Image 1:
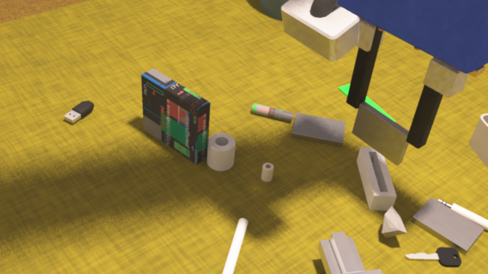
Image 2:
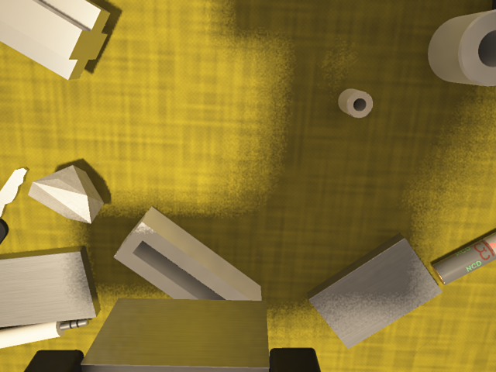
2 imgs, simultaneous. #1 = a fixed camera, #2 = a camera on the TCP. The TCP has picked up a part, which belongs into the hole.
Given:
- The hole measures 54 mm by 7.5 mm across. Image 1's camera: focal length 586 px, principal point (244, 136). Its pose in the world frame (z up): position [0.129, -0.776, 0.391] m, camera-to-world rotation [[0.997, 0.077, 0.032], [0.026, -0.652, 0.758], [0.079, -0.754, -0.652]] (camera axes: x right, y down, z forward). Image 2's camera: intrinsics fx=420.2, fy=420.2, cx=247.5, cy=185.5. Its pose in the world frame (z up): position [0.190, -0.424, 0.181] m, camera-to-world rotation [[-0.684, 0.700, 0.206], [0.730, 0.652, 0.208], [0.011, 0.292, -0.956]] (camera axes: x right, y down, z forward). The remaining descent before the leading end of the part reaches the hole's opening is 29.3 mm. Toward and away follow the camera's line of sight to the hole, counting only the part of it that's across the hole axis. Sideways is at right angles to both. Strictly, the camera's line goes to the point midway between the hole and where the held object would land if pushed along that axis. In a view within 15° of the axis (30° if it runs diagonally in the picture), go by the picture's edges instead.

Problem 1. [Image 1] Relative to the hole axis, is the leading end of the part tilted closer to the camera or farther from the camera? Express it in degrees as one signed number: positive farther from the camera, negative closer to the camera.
1
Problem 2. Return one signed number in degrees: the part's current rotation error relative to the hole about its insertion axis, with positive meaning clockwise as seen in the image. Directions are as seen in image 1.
-39
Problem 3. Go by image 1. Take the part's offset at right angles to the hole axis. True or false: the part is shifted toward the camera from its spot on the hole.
True
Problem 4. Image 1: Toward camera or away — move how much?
3.7 mm away from the camera.
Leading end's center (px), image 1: (376, 147)
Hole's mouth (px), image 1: (378, 171)
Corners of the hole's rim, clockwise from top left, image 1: (368, 151), (376, 151), (388, 192), (380, 191)
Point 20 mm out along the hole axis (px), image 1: (383, 155)
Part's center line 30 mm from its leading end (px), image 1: (384, 122)
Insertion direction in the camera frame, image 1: [-0.08, 0.75, 0.65]
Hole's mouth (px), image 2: (188, 282)
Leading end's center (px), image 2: (192, 307)
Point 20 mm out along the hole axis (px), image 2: (182, 309)
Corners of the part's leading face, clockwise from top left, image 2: (118, 297), (266, 300), (265, 316), (119, 313)
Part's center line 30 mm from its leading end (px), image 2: (178, 363)
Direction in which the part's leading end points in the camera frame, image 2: [0.01, -0.28, 0.96]
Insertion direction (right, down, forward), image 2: [-0.01, -0.29, 0.96]
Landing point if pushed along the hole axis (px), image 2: (200, 268)
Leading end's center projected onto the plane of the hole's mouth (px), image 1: (368, 170)
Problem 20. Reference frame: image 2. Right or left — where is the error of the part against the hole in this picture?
Right
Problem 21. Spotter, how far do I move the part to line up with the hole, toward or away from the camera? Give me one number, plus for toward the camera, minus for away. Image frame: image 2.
-8.0 mm
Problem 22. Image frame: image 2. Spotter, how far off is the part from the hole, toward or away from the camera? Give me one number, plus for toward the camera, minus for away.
+8.0 mm
